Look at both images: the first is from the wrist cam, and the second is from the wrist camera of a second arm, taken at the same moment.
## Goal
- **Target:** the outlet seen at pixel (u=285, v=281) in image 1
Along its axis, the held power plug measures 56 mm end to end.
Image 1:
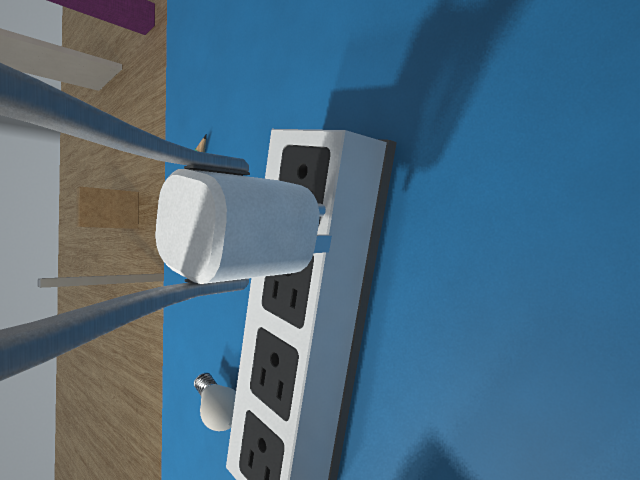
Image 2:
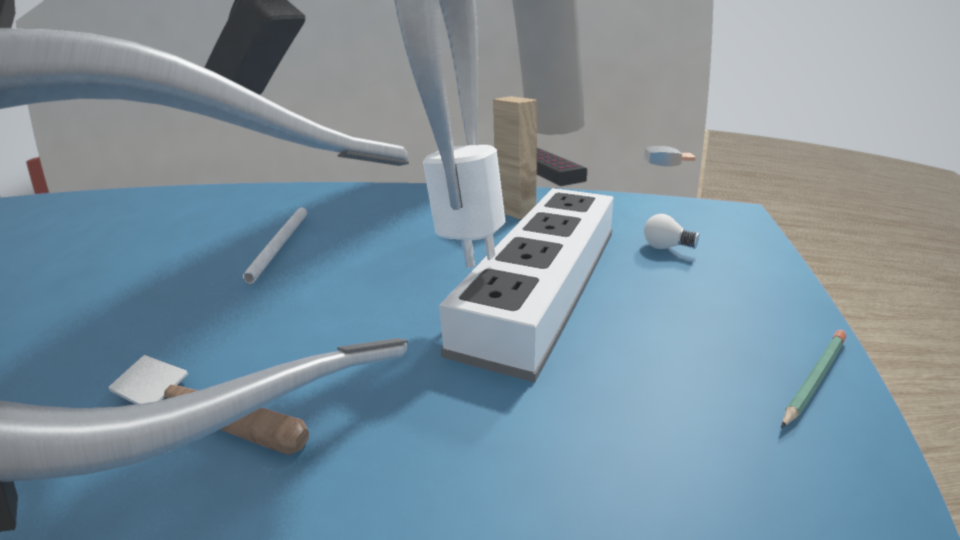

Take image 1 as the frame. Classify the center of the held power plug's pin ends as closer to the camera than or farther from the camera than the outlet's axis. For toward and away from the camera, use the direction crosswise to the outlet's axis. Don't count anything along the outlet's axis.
Closer
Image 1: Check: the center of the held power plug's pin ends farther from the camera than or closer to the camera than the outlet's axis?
Closer
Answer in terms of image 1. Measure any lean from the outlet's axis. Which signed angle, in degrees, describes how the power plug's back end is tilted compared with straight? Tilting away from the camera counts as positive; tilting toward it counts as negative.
-6°
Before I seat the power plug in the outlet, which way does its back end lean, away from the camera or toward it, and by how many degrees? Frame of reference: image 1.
Toward the camera, by 6 degrees.
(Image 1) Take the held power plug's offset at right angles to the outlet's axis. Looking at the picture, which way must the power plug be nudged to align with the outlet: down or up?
Down
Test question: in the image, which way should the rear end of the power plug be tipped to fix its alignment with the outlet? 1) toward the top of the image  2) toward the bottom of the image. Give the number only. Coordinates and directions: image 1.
1
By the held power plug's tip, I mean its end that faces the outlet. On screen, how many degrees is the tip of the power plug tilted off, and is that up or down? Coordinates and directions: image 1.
2°, up
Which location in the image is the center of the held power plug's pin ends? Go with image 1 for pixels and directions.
[319, 225]
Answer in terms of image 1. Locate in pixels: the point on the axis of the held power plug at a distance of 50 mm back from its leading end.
[202, 225]
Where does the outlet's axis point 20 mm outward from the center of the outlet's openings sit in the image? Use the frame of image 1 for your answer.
[245, 284]
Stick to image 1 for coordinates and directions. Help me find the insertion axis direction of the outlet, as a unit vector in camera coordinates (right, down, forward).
[0.73, 0.02, 0.69]
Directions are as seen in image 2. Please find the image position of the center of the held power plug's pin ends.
[475, 261]
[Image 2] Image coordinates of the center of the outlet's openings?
[529, 251]
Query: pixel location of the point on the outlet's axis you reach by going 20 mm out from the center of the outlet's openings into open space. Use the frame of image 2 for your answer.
[530, 217]
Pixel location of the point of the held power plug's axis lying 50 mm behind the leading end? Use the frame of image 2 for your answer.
[461, 164]
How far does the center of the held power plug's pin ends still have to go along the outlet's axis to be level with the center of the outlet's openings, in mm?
3.9 mm
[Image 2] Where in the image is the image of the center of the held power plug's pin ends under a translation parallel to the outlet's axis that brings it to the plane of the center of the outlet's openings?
[476, 268]
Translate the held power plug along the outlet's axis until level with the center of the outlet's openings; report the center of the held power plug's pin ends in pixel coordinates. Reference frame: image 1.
[326, 226]
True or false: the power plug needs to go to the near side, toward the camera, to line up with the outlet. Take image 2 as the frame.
False
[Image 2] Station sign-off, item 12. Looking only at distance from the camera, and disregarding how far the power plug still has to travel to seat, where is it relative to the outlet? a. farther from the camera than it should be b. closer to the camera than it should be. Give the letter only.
b
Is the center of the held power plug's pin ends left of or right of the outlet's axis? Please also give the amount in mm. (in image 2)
Left, 28.0 mm
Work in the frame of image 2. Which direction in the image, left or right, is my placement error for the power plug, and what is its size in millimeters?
Left, 28.0 mm
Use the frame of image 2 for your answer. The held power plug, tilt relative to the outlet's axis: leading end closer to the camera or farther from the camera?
Closer
